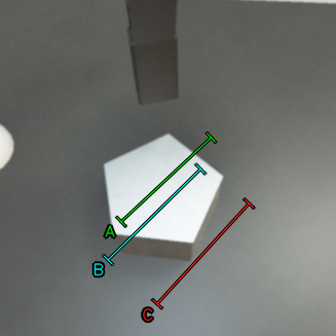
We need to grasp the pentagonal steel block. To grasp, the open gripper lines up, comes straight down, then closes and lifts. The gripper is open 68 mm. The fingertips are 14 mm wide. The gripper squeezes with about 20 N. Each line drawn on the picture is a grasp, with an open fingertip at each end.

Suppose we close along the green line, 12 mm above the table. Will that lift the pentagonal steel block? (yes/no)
no
